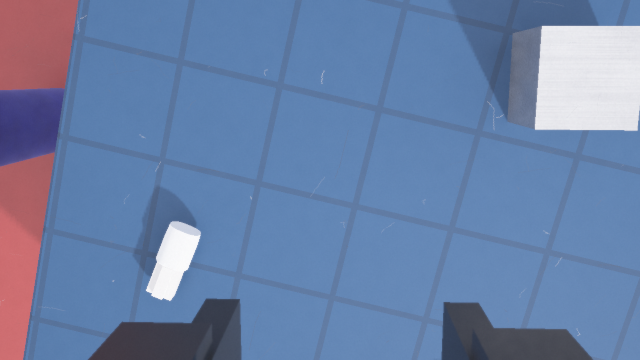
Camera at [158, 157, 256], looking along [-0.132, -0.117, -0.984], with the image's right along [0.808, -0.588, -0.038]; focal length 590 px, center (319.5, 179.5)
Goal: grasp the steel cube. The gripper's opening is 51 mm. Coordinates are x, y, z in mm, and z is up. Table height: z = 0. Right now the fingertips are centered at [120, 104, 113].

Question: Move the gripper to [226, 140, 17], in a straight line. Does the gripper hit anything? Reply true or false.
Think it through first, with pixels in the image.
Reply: Path of the gripper's tip: [340, 338] to [512, 8]
Height above the table: 113 mm to 17 mm
After 120 mm, a finger hits the steel cube at [579, 80].
Answer: true
